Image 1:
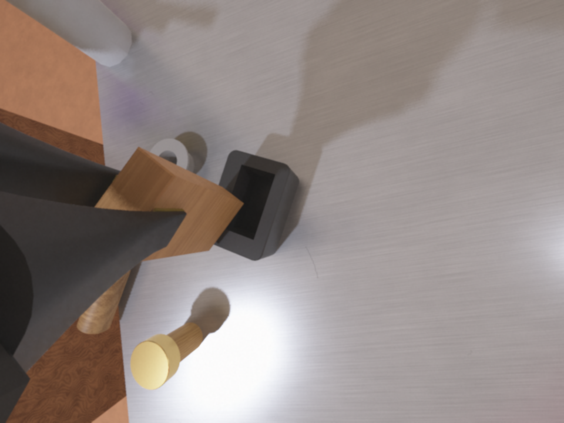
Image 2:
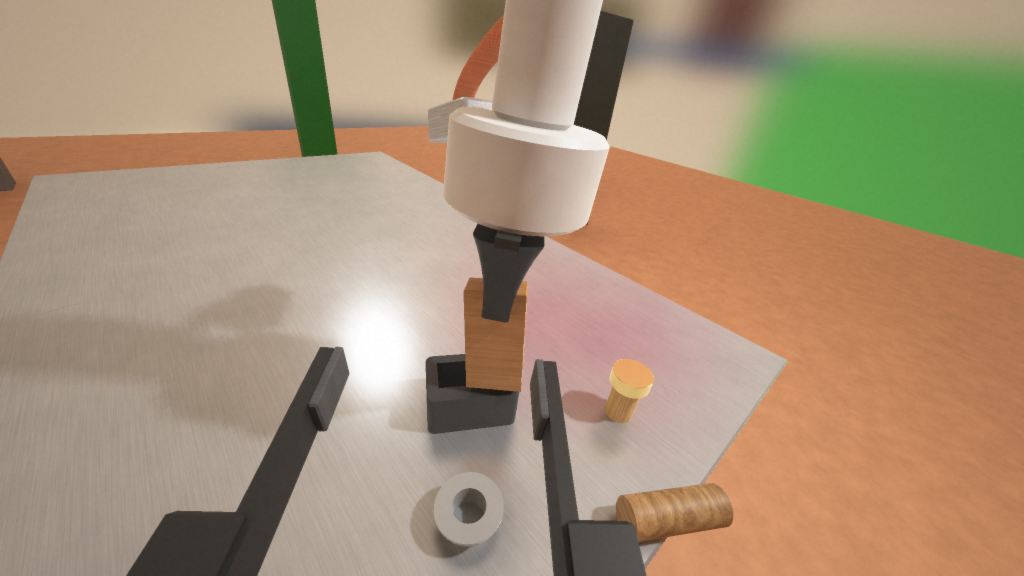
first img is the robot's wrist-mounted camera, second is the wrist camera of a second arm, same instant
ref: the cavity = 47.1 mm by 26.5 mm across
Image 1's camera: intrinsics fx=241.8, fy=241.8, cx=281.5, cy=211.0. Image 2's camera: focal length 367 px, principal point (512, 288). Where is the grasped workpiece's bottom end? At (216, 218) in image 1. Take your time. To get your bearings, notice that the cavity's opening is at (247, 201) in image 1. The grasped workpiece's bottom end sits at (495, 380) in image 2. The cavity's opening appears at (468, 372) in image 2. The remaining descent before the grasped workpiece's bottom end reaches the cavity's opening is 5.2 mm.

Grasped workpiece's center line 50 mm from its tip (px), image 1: (173, 212)
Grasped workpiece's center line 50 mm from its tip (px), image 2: (496, 325)
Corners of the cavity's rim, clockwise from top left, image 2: (437, 363), (494, 358), (500, 382), (438, 388)
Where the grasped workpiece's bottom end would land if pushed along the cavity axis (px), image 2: (494, 385)
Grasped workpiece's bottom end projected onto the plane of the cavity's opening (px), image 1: (219, 219)
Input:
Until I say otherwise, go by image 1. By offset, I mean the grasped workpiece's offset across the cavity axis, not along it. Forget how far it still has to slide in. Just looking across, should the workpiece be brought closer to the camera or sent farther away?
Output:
closer
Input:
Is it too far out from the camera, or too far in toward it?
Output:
Too far out from the camera, 18.4 mm.
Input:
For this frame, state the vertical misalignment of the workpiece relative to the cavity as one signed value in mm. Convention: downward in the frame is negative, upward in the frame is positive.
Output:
-15.5 mm
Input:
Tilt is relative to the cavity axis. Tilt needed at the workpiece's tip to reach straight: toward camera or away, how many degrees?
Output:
Toward, 5.7°
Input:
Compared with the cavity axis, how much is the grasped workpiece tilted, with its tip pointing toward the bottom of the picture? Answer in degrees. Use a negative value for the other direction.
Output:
1.9
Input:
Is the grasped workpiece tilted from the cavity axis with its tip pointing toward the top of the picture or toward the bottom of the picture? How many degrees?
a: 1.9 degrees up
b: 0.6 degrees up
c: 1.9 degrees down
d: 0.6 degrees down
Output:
c
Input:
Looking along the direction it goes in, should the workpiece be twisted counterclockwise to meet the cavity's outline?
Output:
Yes.
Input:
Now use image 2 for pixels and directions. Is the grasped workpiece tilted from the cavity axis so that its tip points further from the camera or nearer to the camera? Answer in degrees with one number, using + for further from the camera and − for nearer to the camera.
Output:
-4.7
